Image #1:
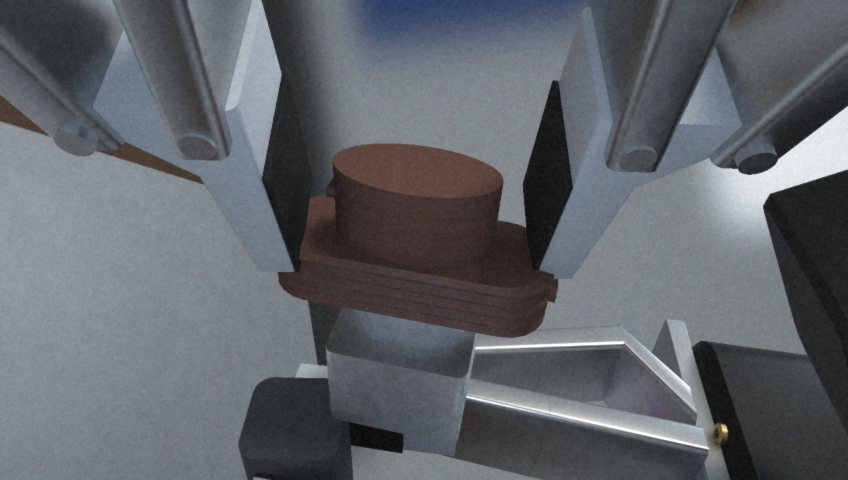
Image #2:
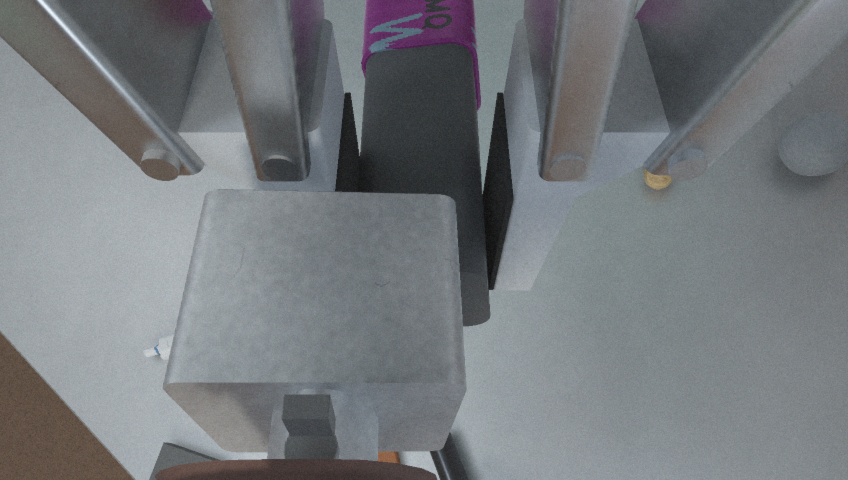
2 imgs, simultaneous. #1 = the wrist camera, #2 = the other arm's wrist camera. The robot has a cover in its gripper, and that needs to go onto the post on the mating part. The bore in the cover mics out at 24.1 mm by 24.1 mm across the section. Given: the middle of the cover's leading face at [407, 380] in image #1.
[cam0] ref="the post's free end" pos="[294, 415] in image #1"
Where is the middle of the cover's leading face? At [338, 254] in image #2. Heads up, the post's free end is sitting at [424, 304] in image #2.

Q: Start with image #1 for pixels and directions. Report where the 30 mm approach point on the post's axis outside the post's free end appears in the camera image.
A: [279, 322]
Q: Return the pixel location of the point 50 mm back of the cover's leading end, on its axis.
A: [415, 208]
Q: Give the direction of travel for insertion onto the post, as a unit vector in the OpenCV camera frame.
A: [-0.03, 0.80, 0.60]
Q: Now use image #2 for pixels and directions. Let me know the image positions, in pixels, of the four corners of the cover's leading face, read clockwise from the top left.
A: [200, 186], [457, 192], [436, 303], [248, 301]
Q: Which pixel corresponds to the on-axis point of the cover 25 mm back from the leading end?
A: [325, 447]
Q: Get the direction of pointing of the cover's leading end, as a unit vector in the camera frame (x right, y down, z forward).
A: [-0.02, -0.85, 0.53]
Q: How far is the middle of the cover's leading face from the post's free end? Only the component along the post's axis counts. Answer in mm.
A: 3.7 mm
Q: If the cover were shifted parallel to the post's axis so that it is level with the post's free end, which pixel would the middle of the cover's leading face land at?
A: [340, 231]
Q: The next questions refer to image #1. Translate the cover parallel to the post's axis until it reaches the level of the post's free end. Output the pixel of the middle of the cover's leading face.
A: [406, 390]
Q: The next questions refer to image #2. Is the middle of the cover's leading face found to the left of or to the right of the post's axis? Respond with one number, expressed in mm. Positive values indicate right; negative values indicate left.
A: -13.2
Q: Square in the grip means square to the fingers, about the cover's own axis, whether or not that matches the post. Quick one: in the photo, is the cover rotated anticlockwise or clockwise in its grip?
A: It's rotated clockwise in its grip.
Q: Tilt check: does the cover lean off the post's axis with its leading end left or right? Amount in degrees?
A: Left, 1°
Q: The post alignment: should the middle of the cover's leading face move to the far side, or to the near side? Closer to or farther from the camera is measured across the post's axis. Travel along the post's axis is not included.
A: Far side
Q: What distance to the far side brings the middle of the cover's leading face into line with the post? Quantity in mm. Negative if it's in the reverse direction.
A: +23.3
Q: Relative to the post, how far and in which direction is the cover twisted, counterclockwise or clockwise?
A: It's twisted 12° clockwise.
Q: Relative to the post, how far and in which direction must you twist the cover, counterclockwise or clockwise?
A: Twist it 12° counterclockwise.
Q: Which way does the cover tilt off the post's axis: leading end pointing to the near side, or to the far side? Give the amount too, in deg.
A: Far side, 1°
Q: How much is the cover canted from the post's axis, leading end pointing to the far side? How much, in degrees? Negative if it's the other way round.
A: +1
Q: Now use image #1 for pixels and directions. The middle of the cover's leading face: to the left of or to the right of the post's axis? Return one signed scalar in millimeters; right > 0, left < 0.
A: +26.5
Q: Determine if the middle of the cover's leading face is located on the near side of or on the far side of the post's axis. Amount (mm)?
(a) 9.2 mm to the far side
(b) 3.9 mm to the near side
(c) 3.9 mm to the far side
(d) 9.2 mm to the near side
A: c
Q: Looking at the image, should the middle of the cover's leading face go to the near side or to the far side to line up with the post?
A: Near side
